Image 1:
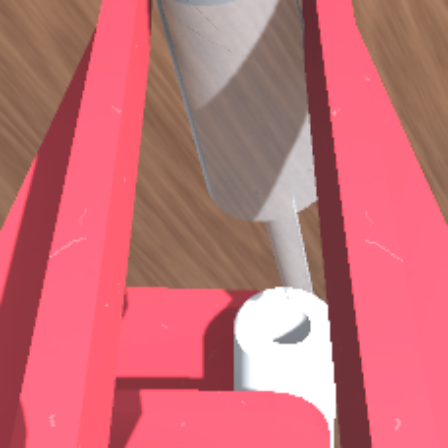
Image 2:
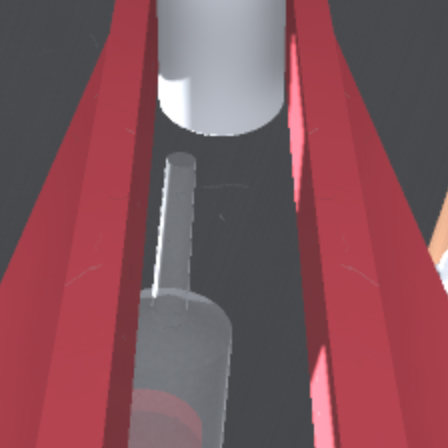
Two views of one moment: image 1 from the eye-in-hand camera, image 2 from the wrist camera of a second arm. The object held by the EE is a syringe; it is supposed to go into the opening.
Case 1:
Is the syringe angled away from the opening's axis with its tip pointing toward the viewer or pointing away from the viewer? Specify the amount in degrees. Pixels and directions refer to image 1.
6° away
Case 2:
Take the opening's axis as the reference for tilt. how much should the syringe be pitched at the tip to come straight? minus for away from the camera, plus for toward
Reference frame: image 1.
+6°
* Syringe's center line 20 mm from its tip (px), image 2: (169, 307)
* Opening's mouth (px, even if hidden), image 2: (221, 97)
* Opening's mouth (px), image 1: (286, 325)
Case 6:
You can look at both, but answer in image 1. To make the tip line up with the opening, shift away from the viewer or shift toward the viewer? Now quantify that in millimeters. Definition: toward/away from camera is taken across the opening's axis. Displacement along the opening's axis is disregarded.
4.9 mm away
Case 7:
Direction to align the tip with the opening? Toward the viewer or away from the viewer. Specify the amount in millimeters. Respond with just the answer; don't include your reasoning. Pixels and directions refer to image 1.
4.9 mm away
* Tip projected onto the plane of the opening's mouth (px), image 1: (298, 353)
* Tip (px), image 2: (181, 159)
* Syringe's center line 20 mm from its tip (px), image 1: (273, 186)
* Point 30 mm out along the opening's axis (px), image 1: (291, 151)
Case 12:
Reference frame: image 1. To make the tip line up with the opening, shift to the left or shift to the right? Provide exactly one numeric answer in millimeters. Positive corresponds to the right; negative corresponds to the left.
-1.8
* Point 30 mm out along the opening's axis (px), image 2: (221, 291)
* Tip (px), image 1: (300, 295)
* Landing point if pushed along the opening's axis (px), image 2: (180, 90)
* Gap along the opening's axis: 10.2 mm
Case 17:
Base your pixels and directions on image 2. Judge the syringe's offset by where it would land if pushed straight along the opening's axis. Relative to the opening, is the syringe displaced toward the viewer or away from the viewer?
Away from the viewer
